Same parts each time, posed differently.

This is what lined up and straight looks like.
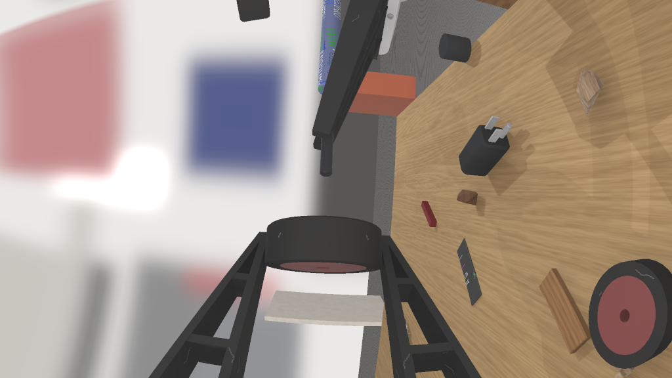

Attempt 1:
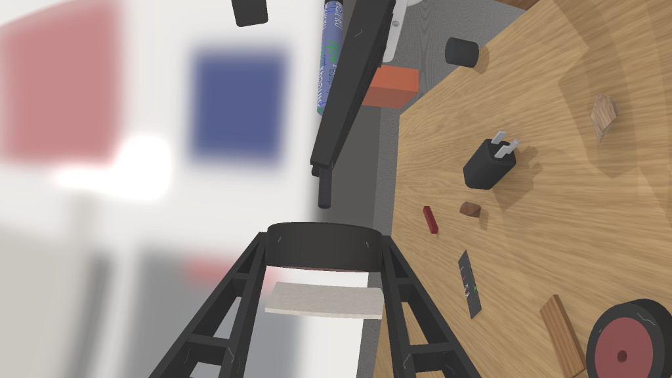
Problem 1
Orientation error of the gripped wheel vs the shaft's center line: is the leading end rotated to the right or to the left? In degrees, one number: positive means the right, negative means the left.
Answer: +1
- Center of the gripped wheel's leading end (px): (324, 232)
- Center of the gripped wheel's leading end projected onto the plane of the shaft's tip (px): (325, 208)
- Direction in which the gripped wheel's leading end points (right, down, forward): [0.06, -0.95, 0.29]
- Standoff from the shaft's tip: 10.5 mm

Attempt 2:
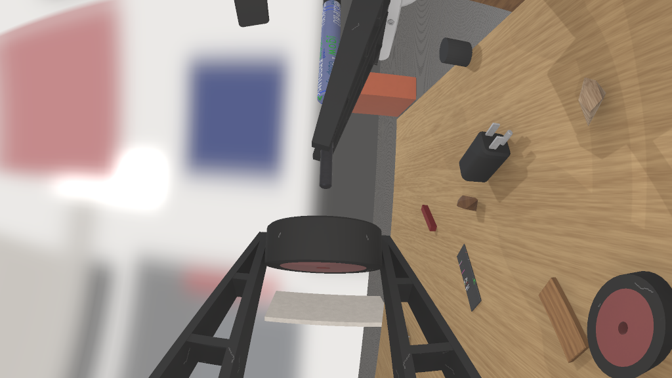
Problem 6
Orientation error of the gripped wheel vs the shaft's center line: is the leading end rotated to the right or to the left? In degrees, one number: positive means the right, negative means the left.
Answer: 0
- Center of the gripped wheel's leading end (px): (324, 230)
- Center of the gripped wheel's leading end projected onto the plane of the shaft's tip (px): (325, 186)
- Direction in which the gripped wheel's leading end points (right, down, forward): [0.03, -0.93, 0.37]
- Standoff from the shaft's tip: 20.2 mm

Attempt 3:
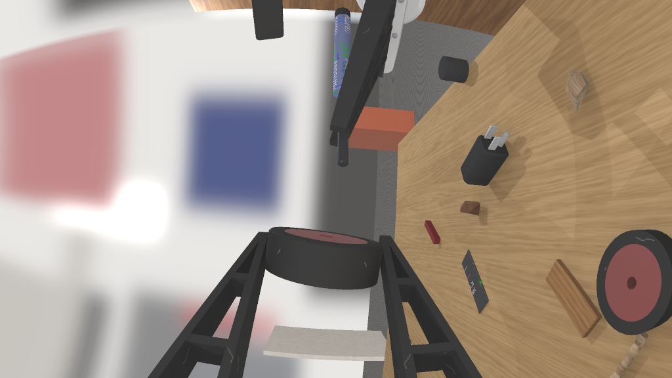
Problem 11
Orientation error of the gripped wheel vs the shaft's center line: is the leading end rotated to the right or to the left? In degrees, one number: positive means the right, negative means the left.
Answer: +7
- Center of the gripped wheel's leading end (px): (326, 236)
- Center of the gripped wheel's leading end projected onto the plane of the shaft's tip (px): (328, 158)
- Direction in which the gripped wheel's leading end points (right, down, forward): [0.15, -0.99, 0.06]
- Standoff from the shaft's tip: 38.5 mm

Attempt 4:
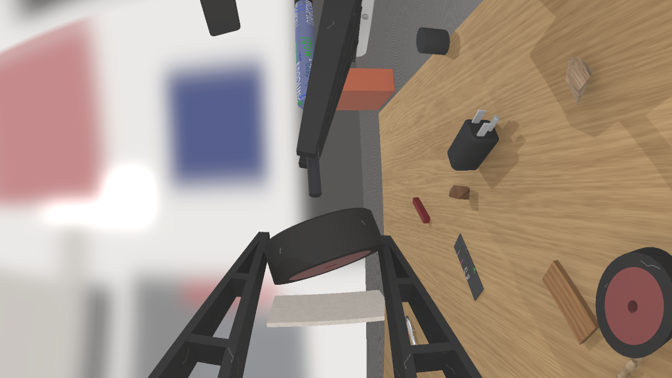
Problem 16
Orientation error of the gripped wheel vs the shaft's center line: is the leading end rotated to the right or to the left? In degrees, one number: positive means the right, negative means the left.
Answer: -15
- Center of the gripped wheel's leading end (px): (317, 231)
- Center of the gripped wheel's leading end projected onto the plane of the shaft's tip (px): (315, 198)
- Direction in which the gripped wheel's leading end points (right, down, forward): [-0.33, -0.88, 0.34]
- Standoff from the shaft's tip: 14.8 mm

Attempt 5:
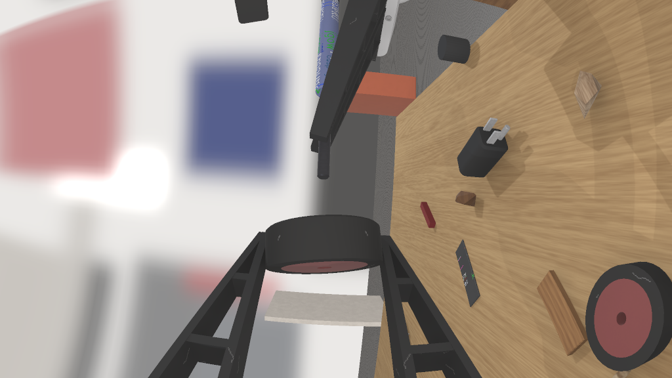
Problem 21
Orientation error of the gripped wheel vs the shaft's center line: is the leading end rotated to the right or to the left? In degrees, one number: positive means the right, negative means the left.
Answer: -5
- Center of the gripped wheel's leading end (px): (322, 230)
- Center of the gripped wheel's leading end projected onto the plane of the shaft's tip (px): (324, 176)
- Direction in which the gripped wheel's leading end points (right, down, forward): [-0.06, -0.92, 0.38]
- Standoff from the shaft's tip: 24.7 mm

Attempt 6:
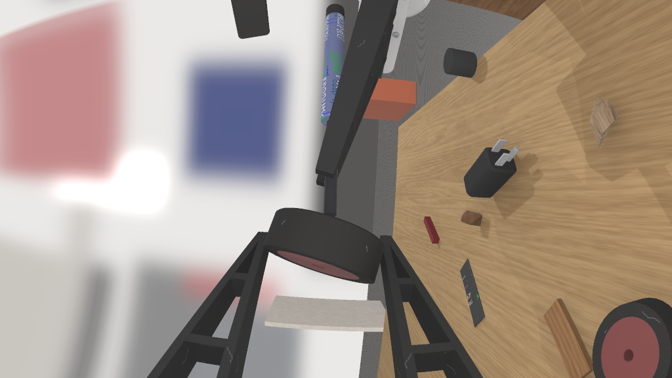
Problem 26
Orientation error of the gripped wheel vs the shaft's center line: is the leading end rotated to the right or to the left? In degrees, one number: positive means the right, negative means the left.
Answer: +16
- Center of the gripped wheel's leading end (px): (329, 230)
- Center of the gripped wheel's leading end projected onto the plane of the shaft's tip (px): (330, 215)
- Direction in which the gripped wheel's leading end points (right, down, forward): [0.30, -0.88, 0.36]
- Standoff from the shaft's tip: 6.7 mm
